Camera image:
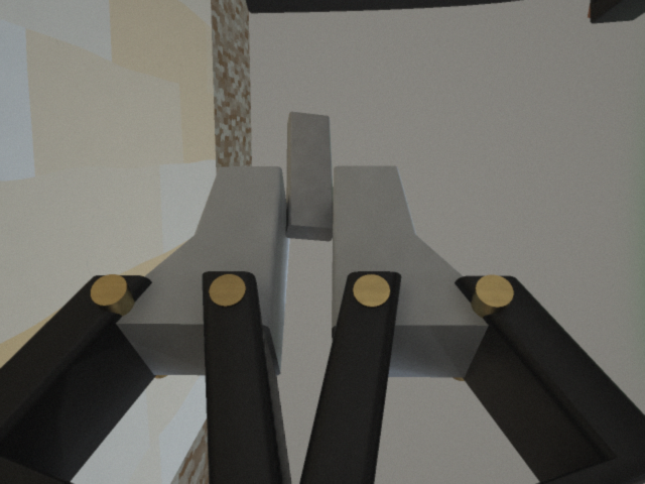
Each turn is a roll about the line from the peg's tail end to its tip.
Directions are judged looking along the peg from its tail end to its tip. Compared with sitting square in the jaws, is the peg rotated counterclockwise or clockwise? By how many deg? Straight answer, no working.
12° clockwise
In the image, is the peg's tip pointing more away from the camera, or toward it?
Away
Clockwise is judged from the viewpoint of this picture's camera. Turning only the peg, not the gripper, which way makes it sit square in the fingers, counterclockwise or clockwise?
Counterclockwise
